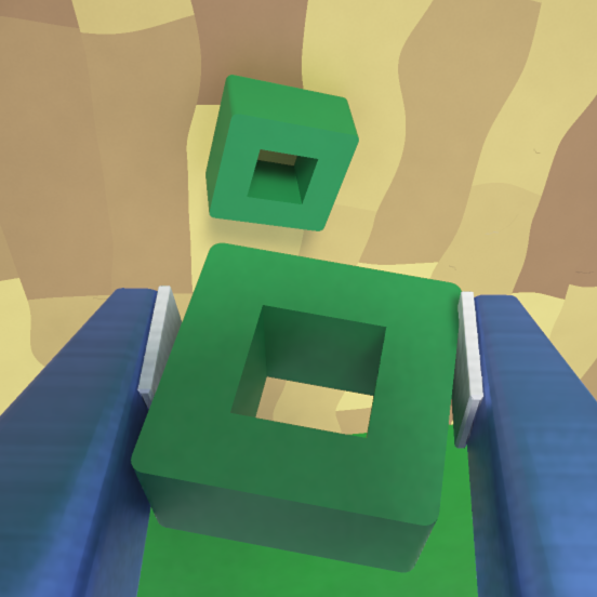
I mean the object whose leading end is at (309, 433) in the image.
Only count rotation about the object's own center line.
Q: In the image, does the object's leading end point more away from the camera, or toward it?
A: Away
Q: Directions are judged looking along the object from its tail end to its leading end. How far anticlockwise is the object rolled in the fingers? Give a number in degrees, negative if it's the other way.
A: -9
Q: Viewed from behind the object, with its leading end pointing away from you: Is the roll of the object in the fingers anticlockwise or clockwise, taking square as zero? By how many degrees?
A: 9 degrees clockwise
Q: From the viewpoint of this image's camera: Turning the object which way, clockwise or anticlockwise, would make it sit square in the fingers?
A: Anticlockwise
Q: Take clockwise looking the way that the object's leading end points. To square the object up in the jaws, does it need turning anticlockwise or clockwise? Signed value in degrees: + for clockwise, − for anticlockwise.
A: -9
